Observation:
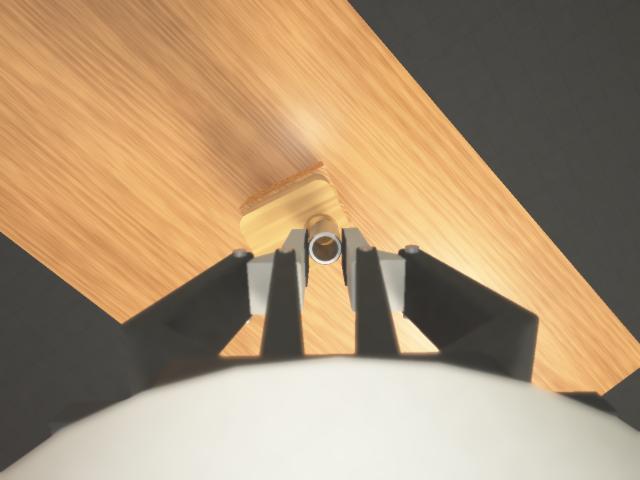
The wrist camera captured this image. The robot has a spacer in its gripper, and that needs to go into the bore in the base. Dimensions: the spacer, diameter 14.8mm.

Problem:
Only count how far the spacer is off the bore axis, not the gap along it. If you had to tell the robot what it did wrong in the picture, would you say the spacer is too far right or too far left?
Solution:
I'd say it's too far right.

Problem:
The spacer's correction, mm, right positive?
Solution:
-2 mm

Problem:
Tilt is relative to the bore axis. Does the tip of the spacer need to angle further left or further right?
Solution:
Further left
